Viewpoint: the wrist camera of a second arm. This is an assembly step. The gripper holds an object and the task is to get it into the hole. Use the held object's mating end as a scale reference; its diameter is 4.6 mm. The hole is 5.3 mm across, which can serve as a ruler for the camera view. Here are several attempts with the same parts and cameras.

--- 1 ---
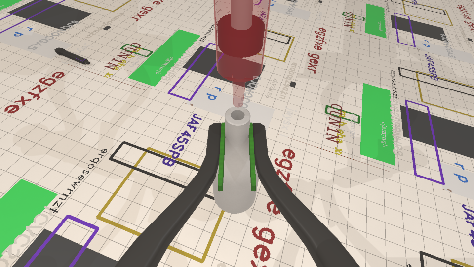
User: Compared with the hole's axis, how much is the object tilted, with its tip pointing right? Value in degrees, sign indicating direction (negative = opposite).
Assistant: 0
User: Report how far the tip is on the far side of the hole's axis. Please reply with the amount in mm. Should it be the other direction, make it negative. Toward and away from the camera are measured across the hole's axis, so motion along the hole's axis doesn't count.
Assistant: 0.0
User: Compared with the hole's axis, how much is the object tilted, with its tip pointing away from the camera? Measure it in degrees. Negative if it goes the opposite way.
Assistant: 0
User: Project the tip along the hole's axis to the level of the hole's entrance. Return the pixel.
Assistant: (237, 114)
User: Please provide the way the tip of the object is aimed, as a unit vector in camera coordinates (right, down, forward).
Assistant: [-0.02, 0.62, 0.79]

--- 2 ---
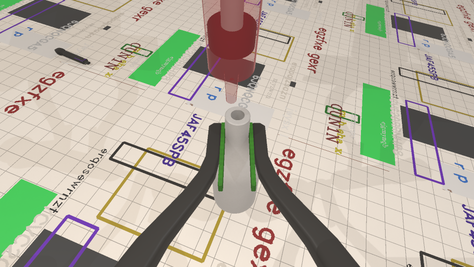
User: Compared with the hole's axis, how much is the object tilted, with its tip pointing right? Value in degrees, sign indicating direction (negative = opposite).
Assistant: 0
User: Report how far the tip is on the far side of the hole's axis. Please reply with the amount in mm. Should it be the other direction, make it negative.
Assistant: 0.1
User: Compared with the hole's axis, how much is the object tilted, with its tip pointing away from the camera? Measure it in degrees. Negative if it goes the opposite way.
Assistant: 6
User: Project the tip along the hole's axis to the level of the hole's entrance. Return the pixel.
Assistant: (231, 114)
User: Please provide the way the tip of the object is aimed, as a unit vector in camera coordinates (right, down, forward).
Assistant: [-0.03, 0.53, 0.85]

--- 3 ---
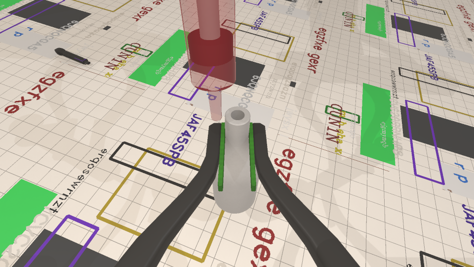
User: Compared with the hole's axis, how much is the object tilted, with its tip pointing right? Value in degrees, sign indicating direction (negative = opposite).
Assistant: 1
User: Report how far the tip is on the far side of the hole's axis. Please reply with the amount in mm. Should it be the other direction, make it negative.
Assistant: -3.6
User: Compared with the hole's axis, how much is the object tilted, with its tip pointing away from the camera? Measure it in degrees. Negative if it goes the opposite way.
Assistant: -8
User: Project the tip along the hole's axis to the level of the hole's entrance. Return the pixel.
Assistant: (216, 122)
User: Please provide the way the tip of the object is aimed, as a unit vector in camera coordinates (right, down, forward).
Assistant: [0.00, 0.72, 0.69]

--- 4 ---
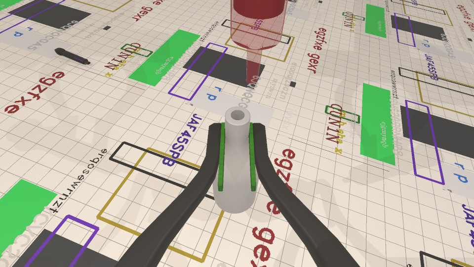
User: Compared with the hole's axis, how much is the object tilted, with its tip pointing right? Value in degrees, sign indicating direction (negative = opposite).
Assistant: 0
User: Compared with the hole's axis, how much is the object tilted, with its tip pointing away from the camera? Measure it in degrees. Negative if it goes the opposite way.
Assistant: 0
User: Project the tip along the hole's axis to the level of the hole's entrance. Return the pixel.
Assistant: (248, 115)
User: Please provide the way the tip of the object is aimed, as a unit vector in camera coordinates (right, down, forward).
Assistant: [-0.02, 0.62, 0.79]
